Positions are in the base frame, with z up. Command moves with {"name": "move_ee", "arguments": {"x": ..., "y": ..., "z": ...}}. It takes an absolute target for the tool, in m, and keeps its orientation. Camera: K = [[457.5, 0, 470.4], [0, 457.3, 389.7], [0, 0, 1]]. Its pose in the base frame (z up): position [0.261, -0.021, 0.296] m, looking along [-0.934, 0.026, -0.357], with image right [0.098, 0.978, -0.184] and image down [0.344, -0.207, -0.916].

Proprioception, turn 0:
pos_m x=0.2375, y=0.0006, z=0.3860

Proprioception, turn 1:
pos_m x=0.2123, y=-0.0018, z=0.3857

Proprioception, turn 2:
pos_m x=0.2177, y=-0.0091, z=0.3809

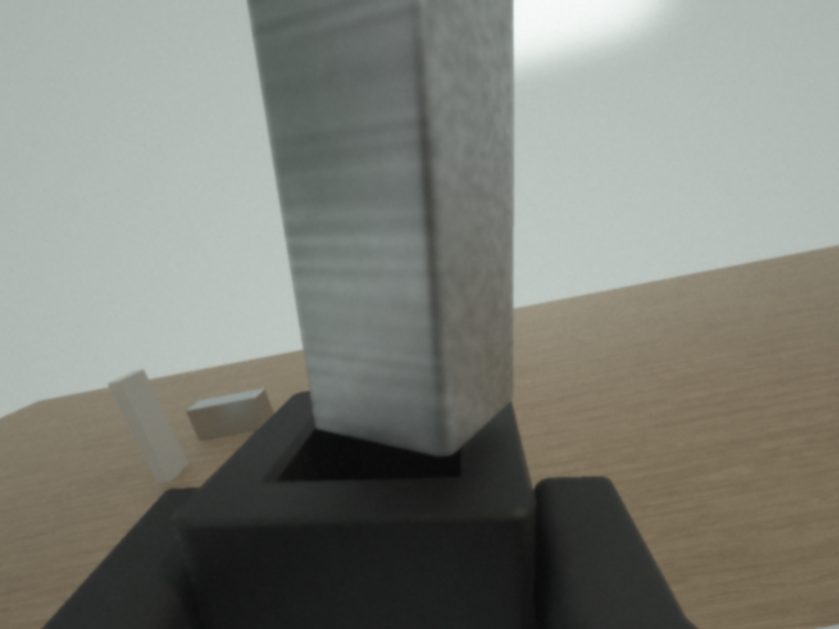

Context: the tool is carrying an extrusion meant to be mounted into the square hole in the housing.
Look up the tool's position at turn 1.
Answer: x=0.2123, y=-0.0018, z=0.3857

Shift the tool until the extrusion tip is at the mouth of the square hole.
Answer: {"name": "move_ee", "arguments": {"x": 0.2176, "y": -0.0135, "z": 0.3792}}
